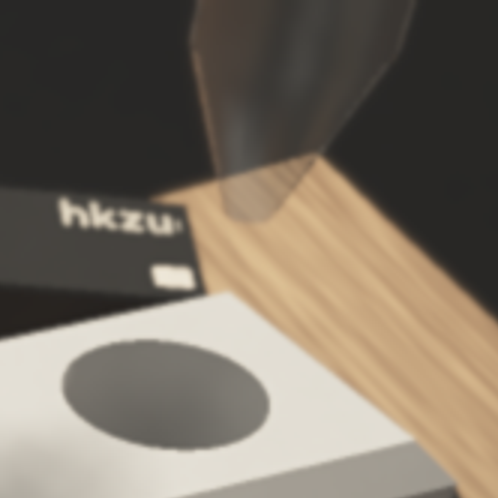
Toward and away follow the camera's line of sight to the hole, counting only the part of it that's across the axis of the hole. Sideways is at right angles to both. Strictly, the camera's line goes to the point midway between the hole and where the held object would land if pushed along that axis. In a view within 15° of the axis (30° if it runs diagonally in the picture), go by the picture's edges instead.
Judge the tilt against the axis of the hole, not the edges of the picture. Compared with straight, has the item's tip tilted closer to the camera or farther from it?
Closer to the camera.
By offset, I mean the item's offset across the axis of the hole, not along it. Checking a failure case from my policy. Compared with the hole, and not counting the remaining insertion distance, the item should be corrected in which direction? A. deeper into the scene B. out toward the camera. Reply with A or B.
B
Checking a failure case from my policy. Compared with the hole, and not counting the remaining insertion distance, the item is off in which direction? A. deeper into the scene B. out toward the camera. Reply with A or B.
A
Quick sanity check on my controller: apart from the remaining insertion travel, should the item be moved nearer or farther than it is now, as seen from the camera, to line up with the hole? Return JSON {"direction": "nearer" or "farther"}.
{"direction": "nearer"}
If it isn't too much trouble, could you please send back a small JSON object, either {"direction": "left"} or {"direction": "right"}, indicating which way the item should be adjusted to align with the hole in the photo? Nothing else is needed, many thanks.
{"direction": "left"}
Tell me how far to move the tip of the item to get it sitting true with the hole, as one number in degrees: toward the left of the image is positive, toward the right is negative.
2°
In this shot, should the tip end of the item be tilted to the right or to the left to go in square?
It should be tilted to the left.
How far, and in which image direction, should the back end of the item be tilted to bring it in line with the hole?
2° to the right
